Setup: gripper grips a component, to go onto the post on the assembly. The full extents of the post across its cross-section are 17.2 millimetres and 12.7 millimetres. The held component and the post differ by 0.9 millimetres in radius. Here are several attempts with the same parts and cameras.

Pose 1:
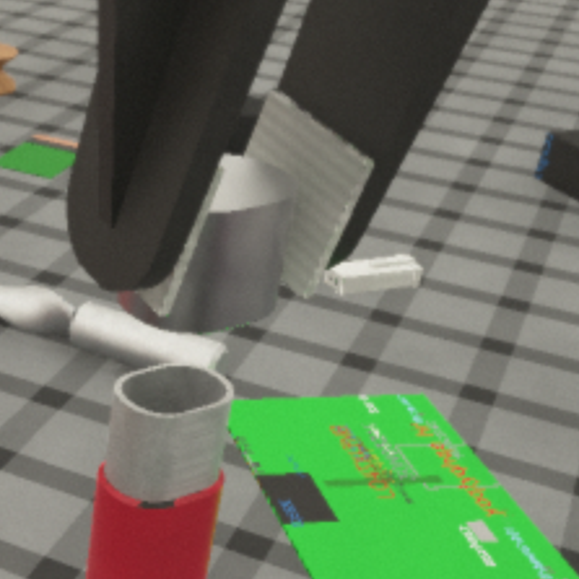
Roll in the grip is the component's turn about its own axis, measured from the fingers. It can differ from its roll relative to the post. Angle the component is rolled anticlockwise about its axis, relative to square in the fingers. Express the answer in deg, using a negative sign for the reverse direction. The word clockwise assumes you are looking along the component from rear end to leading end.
0
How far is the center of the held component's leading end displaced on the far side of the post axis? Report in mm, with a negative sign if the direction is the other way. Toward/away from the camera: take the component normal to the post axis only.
1.3
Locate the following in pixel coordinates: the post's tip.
[174, 388]
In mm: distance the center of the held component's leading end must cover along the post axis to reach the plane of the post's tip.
13.4 mm

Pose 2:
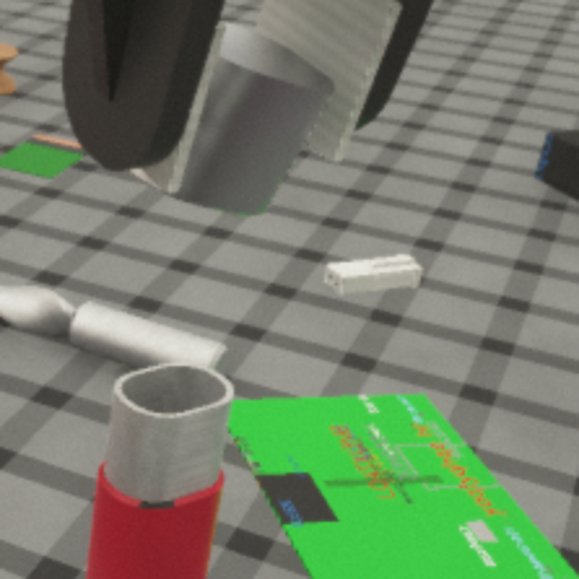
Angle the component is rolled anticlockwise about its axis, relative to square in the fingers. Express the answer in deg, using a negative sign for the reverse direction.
-11
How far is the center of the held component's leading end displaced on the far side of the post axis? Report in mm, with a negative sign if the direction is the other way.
-1.8
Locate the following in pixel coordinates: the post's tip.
[174, 388]
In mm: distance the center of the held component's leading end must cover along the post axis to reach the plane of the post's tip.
31.7 mm

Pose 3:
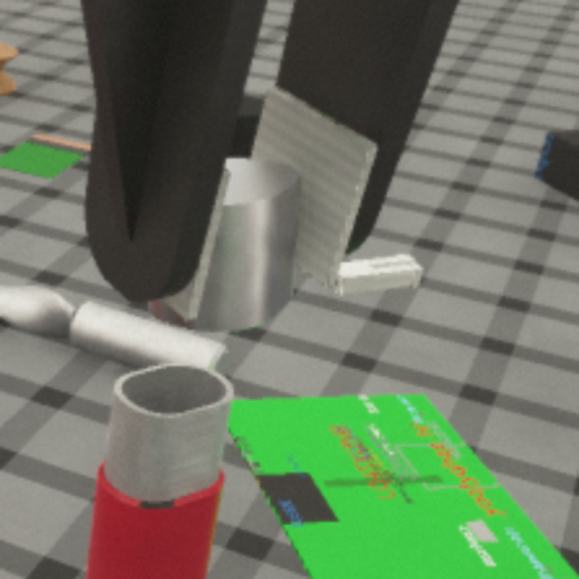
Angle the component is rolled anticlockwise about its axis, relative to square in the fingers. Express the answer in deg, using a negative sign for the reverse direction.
29
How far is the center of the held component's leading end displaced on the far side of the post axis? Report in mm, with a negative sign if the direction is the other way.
3.8
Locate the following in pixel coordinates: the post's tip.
[174, 388]
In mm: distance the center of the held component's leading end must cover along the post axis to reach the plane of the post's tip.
12.4 mm

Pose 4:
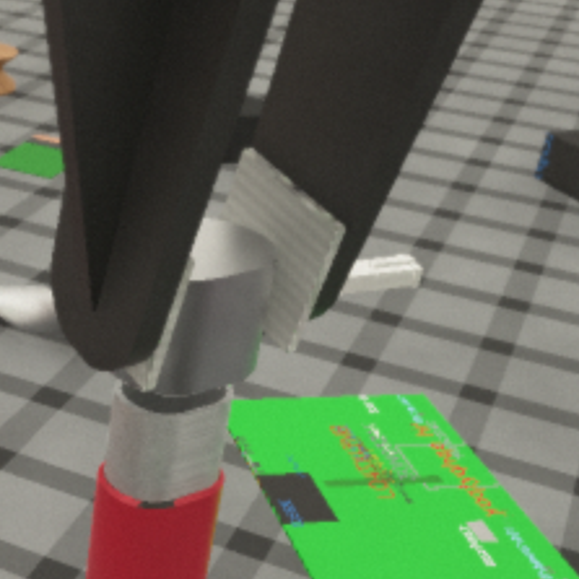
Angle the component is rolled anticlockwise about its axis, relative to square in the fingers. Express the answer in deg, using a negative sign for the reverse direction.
0
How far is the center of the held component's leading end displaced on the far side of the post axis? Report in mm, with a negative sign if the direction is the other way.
0.0
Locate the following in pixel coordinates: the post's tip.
[174, 388]
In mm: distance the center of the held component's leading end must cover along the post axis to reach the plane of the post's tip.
4.6 mm

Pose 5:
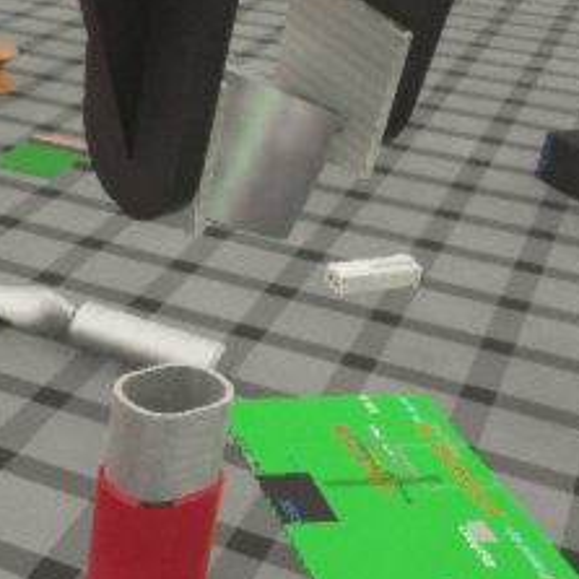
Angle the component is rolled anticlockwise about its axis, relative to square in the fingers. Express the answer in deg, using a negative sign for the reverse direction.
0
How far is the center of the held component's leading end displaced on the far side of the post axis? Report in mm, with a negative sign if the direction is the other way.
2.5
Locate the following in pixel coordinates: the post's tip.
[174, 388]
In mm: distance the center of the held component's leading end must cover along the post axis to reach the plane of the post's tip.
26.1 mm
